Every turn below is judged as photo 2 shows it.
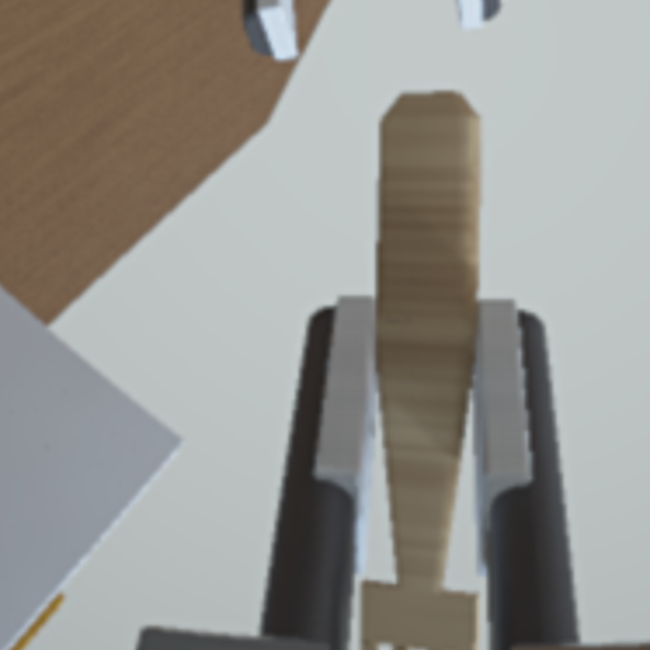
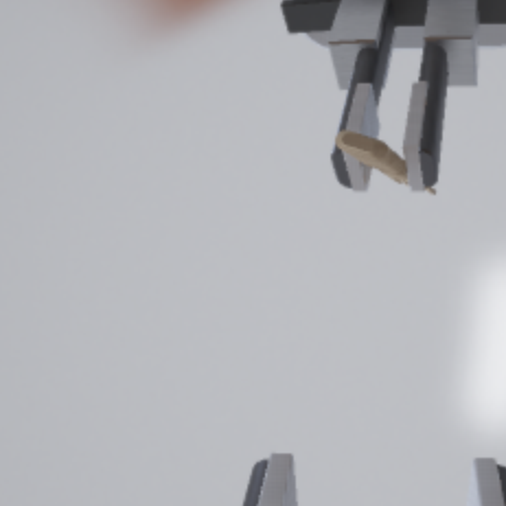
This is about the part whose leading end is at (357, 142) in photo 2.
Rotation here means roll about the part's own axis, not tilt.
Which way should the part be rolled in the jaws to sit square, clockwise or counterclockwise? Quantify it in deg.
counterclockwise, 18 degrees
